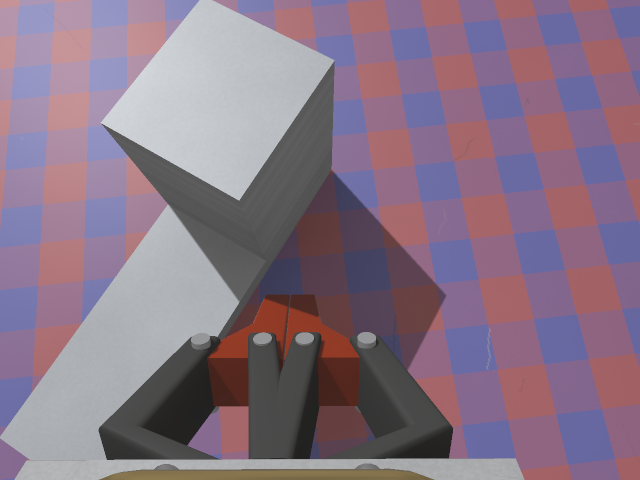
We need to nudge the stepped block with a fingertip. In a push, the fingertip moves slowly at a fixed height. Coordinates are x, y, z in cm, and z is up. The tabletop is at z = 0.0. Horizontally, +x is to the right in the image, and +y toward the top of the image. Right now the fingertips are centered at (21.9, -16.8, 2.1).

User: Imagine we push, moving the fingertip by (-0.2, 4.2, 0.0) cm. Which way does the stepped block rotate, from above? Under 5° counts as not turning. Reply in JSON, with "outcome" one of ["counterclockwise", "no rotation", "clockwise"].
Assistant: {"outcome": "counterclockwise"}

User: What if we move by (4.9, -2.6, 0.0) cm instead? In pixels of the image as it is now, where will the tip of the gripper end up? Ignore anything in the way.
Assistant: (464, 410)

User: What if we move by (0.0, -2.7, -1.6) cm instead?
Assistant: (292, 410)
